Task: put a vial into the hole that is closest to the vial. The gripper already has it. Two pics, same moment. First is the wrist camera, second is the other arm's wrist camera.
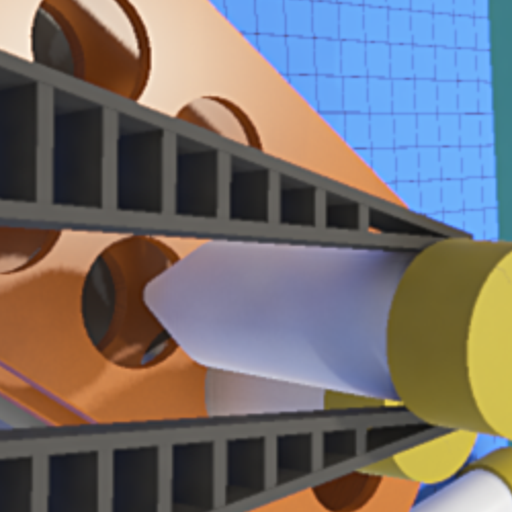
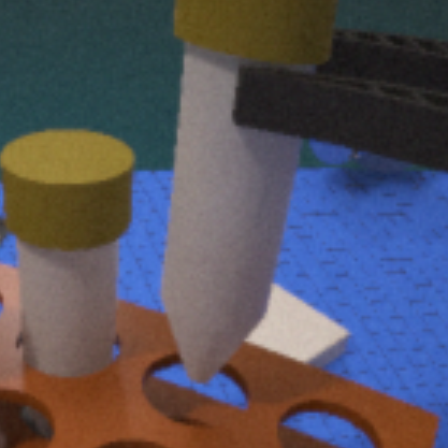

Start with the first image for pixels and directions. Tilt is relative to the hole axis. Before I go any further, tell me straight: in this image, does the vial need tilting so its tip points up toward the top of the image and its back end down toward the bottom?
No
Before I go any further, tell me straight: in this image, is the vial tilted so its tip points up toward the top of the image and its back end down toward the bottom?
Yes
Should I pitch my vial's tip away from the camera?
No.
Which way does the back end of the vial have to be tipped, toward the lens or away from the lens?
Away from the lens
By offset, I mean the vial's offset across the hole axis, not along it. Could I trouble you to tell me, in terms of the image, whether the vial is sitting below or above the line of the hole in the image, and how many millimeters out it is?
Above, 1.6 mm
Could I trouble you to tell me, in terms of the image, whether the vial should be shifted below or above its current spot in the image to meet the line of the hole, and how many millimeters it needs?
Below, 1.6 mm
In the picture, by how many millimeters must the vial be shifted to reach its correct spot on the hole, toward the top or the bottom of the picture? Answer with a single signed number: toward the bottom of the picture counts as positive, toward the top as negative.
+1.6 mm
